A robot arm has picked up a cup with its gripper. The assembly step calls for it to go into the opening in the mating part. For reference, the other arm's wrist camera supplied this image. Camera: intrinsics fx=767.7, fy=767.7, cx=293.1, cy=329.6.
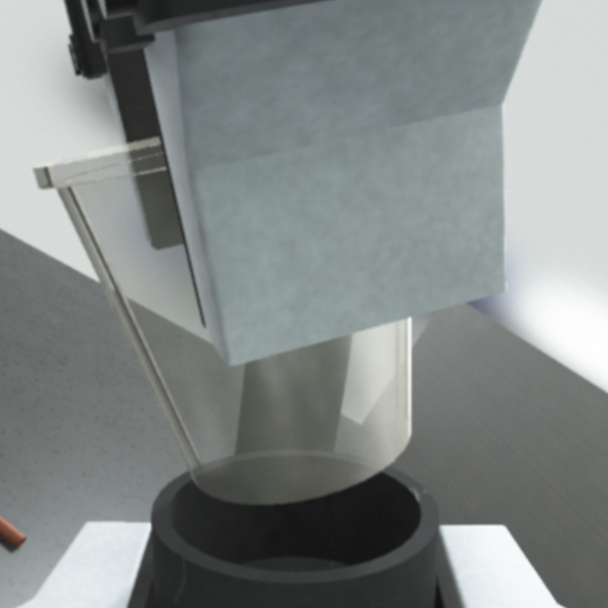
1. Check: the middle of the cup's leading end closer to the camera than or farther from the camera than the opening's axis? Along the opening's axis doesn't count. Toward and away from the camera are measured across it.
farther

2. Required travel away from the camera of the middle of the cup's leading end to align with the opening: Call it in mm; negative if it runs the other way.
-4
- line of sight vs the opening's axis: 64 deg

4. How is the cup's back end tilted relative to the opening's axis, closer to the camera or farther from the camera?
closer
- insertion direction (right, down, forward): [-0.01, 0.97, 0.24]
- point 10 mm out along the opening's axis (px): (295, 420)
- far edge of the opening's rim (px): (295, 455)
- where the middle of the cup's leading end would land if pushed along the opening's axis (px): (299, 488)

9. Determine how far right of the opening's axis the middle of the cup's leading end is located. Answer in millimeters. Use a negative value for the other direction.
1

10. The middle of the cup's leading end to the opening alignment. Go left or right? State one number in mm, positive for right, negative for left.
-1
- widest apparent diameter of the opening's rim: 252 px
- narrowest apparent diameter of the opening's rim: 116 px
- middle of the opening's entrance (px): (295, 504)
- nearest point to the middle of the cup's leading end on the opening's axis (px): (295, 459)
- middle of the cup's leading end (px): (300, 444)

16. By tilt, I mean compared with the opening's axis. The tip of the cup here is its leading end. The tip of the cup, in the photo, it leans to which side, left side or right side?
right

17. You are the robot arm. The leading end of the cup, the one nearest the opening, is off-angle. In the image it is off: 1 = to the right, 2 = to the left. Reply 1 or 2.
1
